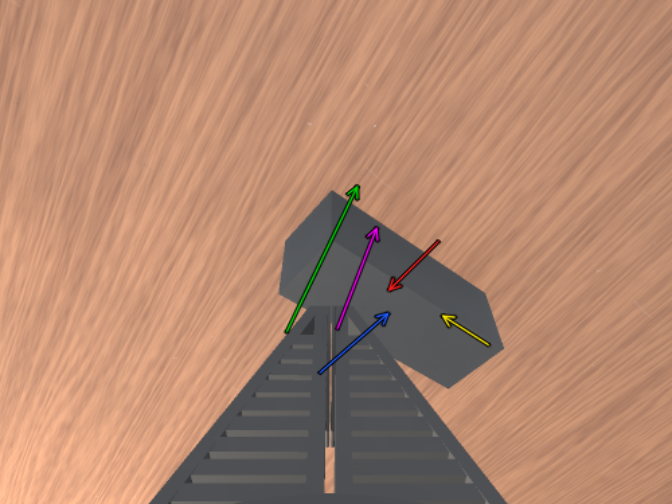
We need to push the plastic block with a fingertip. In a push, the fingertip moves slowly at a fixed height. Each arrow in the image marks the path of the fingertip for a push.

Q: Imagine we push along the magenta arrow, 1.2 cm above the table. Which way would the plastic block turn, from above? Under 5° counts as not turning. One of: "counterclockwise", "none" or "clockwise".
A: clockwise
